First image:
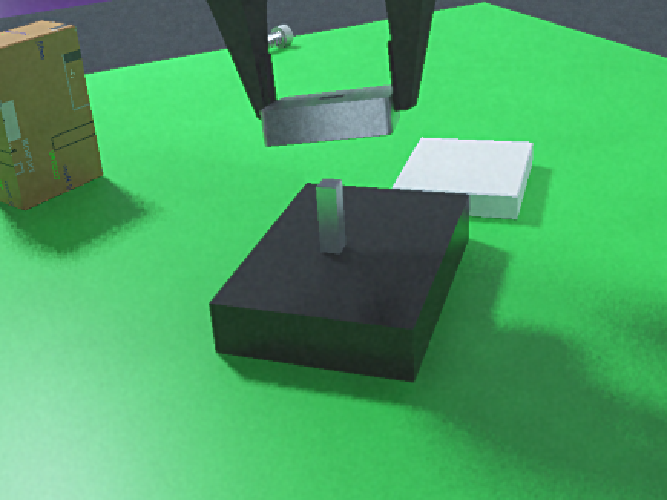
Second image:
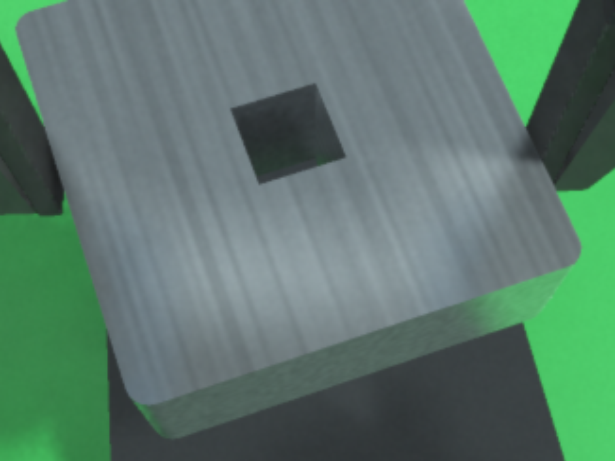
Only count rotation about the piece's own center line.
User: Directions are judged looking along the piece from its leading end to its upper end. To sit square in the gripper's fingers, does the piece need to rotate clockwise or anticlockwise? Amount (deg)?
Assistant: anticlockwise, 17°
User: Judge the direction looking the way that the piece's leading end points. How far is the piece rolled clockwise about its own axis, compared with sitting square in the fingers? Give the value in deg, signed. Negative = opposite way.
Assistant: -17
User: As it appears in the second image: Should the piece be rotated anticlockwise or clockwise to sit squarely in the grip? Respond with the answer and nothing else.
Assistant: clockwise
